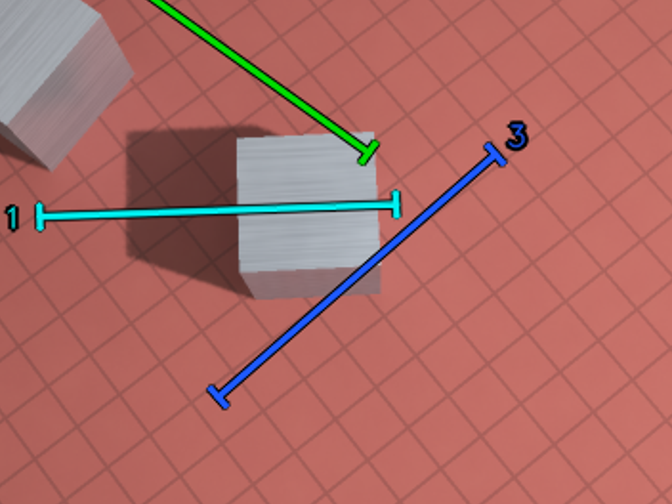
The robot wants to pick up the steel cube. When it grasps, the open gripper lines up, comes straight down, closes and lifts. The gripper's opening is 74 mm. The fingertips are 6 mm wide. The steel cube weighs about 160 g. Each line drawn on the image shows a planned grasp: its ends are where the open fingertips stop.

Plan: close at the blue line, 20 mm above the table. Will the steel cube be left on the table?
Yes.
